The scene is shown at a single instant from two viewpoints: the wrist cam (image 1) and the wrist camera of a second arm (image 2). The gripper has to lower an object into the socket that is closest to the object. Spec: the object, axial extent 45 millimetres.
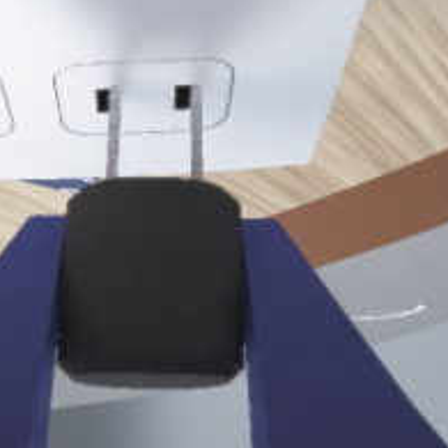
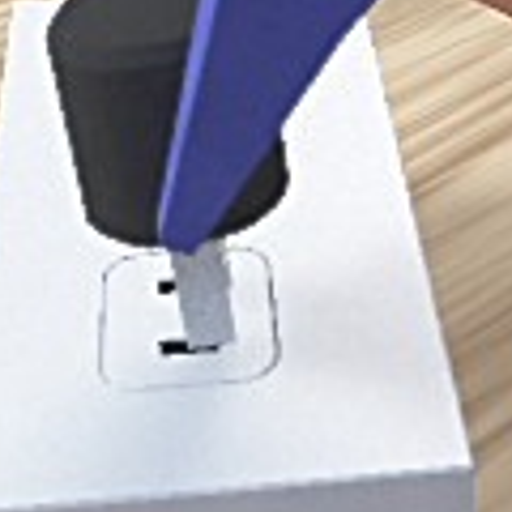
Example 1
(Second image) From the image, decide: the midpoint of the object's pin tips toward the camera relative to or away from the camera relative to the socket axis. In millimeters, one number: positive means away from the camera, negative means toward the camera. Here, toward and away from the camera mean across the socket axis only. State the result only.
-1.9
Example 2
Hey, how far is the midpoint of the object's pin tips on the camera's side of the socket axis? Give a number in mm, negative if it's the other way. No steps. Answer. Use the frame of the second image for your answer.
1.9
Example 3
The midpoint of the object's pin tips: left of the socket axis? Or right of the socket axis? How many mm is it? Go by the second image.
right, 3.0 mm
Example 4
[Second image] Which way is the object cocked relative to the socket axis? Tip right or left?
right
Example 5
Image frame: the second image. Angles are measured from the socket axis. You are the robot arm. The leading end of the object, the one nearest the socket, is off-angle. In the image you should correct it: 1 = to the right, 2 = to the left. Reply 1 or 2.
2
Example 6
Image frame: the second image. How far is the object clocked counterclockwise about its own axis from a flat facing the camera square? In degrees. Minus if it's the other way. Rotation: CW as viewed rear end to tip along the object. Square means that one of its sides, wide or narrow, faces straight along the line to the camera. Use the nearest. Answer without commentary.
-5
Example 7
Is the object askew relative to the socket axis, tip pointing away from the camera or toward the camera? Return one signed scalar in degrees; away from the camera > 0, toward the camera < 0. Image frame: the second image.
-4
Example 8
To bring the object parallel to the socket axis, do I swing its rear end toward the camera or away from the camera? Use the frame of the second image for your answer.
toward
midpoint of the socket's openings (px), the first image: [144, 99]
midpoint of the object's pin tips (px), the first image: [155, 94]
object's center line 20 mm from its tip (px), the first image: [153, 213]
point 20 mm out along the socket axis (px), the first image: [151, 212]
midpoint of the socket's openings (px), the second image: [188, 314]
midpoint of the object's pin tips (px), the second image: [211, 316]
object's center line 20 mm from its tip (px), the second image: [187, 186]
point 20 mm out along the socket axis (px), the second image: [177, 191]
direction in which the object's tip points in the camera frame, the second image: [0.10, 0.87, 0.49]
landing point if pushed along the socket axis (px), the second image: [212, 321]
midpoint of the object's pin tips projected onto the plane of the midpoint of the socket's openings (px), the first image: [155, 89]
